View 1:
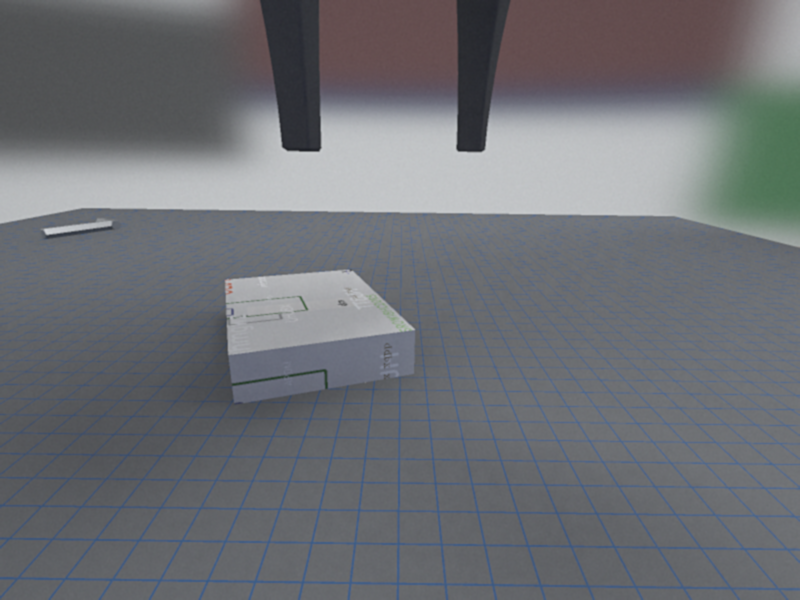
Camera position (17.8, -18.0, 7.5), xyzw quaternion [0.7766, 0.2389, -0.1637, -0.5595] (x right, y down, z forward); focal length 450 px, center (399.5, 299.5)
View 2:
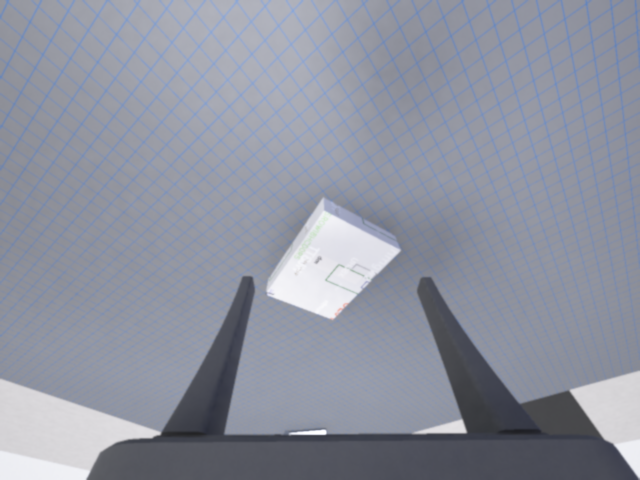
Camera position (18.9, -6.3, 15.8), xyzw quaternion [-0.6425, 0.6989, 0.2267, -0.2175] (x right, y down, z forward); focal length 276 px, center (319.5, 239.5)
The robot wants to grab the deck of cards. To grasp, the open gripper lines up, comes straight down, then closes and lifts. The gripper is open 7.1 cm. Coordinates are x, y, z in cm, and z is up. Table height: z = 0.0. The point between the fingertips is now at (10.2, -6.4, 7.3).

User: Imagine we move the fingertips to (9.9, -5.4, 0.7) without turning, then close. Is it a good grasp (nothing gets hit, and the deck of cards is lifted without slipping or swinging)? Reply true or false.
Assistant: false

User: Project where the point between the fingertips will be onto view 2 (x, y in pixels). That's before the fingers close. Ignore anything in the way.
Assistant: (314, 212)

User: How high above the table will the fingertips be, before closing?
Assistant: 0.7 cm

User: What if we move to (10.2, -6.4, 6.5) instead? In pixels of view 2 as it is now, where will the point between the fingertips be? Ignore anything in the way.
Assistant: (335, 270)

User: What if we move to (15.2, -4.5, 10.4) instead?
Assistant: (255, 234)
